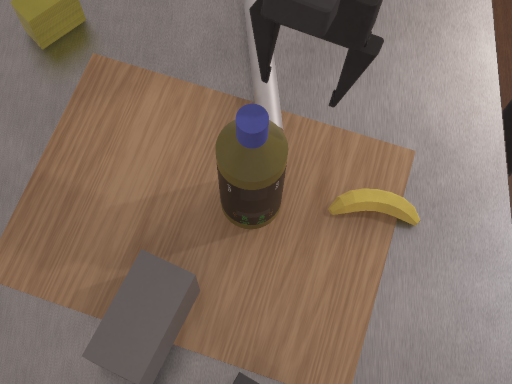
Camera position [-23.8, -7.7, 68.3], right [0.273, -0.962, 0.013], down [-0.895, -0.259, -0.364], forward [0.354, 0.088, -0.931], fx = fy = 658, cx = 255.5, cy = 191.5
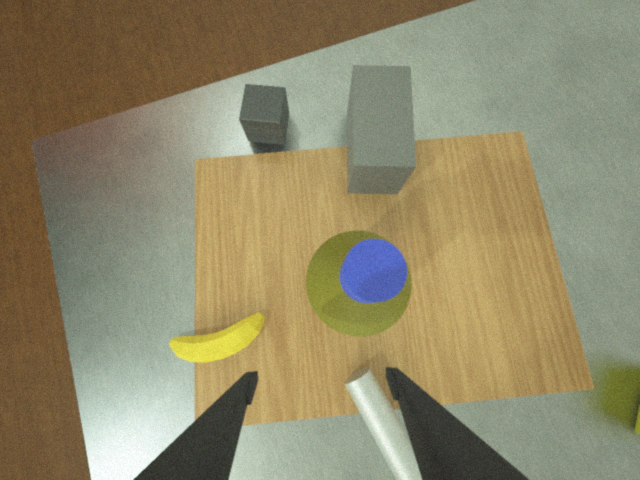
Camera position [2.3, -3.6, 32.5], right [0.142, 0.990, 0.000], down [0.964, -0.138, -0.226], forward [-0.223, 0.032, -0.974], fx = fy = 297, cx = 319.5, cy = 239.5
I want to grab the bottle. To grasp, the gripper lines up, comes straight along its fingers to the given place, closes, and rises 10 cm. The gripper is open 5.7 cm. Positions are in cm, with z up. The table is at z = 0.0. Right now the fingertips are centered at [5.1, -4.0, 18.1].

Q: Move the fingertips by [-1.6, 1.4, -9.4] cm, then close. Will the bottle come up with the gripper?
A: No.

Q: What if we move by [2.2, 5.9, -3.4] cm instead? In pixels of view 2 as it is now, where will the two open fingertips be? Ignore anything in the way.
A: [382, 387] and [485, 384]

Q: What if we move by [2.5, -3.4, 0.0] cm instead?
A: [184, 449] and [318, 445]
